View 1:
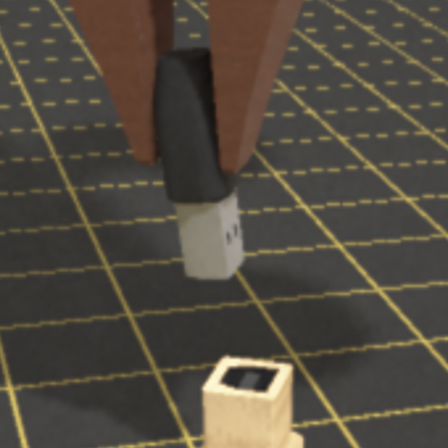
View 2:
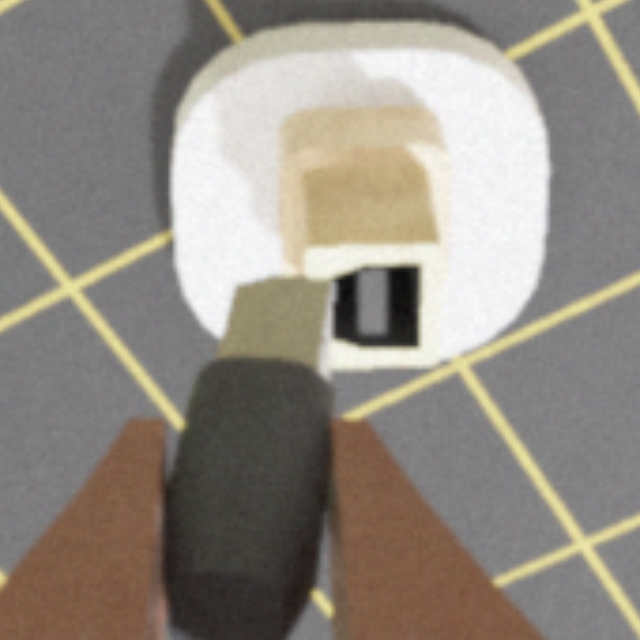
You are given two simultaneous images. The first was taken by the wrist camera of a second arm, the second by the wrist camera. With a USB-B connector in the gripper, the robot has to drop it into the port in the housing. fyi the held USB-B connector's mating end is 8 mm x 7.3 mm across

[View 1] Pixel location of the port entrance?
(248, 377)

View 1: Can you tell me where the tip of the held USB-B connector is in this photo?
(214, 270)

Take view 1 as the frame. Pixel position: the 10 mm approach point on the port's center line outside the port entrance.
(248, 317)

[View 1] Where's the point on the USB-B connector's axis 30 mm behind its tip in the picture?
(186, 68)

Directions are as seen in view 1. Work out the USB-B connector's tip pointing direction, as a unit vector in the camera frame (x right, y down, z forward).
[0.09, 0.85, 0.51]

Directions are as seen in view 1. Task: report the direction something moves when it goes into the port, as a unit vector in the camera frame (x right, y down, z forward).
[-0.02, 0.84, 0.54]

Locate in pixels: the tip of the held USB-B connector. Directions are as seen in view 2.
(282, 317)

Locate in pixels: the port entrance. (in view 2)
(373, 307)

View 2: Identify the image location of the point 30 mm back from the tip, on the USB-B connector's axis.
(230, 596)

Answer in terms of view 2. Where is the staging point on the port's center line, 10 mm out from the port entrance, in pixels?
(381, 379)

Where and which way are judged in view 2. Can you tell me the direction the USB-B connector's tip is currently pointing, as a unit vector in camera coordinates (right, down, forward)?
[0.12, -0.52, 0.84]

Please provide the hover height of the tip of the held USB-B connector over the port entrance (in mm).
13.3 mm

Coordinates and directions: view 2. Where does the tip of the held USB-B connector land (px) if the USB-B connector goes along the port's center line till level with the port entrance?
(280, 223)

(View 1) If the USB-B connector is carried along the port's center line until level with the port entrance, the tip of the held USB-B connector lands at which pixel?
(215, 349)

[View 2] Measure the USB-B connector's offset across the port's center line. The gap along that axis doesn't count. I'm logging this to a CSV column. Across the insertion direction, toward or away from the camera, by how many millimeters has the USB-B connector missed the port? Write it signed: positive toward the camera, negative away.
8.8

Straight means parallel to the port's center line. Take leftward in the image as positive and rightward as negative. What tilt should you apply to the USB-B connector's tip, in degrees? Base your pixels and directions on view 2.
6.9°

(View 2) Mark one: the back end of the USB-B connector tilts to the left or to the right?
left
